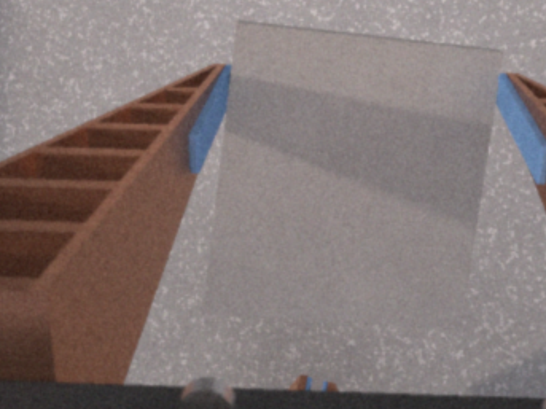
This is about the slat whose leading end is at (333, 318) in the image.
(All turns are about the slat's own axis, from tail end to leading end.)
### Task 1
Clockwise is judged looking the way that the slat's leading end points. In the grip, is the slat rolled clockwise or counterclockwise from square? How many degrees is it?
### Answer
Counterclockwise, 5°
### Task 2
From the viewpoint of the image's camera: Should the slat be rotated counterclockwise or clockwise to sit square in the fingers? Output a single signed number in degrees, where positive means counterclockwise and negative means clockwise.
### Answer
-5
